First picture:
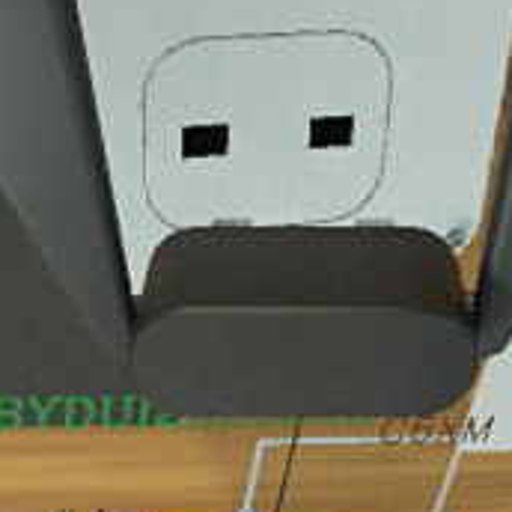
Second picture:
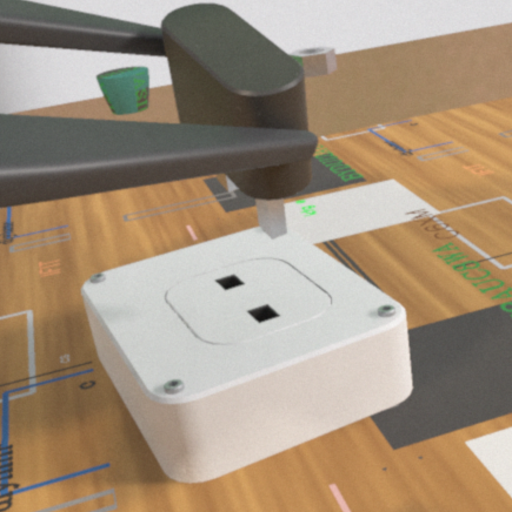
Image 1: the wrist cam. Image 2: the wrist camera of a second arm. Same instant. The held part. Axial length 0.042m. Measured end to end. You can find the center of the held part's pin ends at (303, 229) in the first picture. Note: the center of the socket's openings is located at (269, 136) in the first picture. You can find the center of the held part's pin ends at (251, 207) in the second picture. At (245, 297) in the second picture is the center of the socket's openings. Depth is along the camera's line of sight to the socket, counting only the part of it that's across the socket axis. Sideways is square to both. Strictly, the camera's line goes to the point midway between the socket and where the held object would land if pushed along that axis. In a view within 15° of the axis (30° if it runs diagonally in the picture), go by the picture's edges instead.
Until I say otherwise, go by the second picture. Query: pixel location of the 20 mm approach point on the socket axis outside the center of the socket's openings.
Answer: (232, 222)
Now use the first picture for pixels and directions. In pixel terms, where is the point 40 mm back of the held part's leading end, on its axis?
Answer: (303, 357)
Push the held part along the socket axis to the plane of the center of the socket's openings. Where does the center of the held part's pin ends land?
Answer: (266, 165)
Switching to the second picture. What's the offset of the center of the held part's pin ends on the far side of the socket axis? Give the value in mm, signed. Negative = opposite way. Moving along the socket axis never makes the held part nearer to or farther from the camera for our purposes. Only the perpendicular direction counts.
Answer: 1.4
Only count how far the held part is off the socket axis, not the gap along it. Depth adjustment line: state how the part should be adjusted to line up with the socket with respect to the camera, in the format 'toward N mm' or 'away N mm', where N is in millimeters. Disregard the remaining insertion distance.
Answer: toward 1.4 mm
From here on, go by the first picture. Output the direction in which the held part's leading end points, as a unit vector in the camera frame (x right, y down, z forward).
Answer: [0.00, -0.61, 0.79]
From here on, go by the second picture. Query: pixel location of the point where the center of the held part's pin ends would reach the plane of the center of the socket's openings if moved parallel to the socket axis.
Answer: (265, 291)
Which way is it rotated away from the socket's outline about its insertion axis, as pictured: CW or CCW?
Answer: CCW
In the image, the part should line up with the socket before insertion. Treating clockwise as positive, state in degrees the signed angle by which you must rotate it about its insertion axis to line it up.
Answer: +3°
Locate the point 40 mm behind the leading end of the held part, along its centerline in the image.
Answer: (229, 53)
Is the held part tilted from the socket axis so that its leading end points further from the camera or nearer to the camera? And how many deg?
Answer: Further, 17°
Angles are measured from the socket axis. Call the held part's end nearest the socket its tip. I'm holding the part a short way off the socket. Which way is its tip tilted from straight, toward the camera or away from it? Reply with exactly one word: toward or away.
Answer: away
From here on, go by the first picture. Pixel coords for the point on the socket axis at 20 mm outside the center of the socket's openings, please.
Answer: (302, 191)
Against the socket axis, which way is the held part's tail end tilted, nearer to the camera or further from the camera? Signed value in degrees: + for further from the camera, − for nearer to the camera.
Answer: -12
